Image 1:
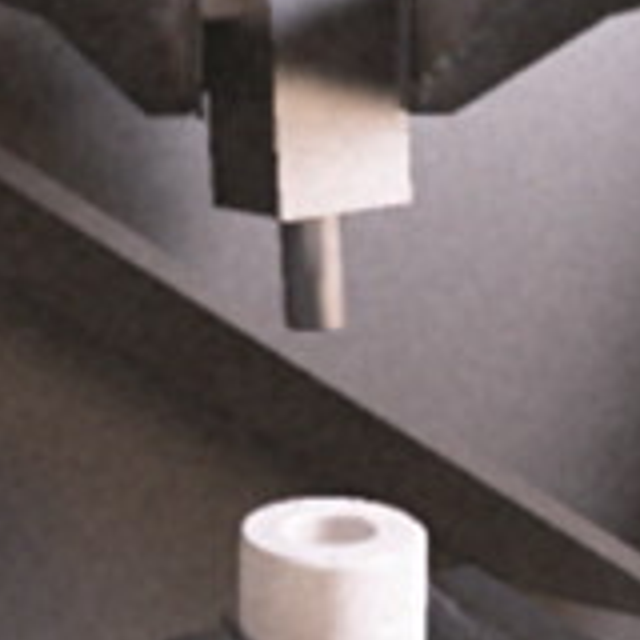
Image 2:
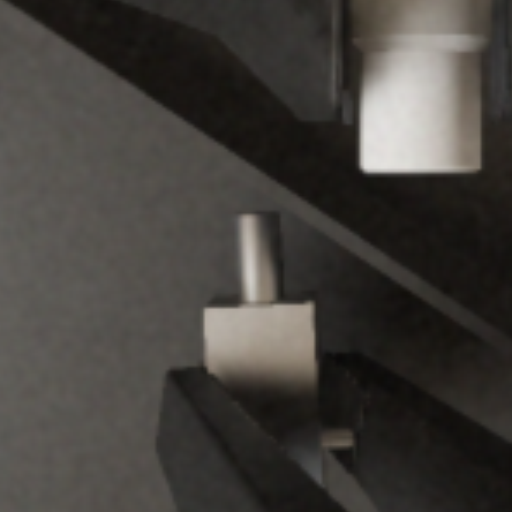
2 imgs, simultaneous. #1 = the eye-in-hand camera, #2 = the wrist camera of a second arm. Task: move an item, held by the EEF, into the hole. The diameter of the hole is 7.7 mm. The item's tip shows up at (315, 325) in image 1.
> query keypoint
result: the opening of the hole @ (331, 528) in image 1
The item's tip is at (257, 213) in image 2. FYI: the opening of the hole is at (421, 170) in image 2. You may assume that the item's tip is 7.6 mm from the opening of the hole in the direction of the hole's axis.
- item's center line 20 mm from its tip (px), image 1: (307, 153)
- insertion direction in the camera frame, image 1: [0.00, 0.99, 0.15]
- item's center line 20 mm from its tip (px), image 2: (264, 335)
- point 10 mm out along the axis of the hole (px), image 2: (420, 246)
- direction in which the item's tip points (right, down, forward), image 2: [-0.05, -1.00, -0.05]
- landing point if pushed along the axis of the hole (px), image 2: (257, 166)
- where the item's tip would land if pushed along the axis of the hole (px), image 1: (315, 388)

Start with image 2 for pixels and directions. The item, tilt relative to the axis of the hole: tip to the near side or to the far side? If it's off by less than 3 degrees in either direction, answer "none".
none

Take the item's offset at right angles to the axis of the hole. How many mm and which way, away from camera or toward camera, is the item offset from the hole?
39.9 mm away from the camera.

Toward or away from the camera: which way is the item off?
Away from the camera

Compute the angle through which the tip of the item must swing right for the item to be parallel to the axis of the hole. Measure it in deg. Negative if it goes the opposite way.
+3

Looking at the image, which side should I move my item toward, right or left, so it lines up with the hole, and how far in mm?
Right, 23.8 mm

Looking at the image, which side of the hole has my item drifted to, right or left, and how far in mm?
Left, 23.8 mm
